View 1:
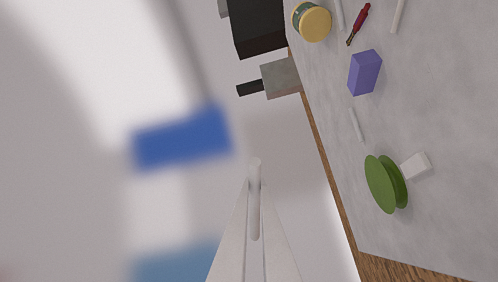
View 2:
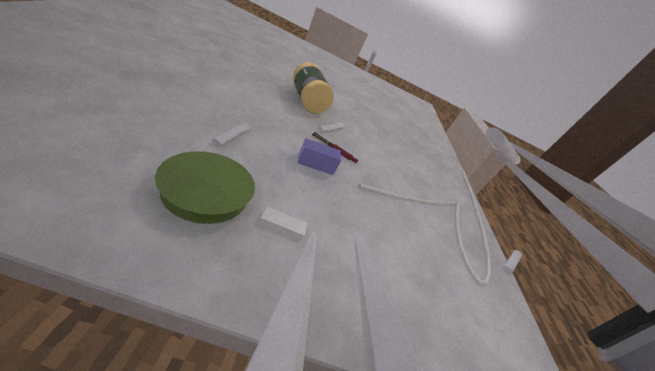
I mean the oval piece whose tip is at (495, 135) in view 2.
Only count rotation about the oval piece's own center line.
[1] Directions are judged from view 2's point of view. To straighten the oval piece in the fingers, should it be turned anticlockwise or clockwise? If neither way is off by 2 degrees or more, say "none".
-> Anticlockwise
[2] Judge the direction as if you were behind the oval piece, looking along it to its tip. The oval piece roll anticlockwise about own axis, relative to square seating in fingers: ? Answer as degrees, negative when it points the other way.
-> 4.6
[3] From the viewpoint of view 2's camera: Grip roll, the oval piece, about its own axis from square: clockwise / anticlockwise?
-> Clockwise
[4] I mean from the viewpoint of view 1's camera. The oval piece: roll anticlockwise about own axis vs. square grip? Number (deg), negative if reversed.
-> 4.6
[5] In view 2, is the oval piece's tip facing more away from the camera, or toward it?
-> Toward
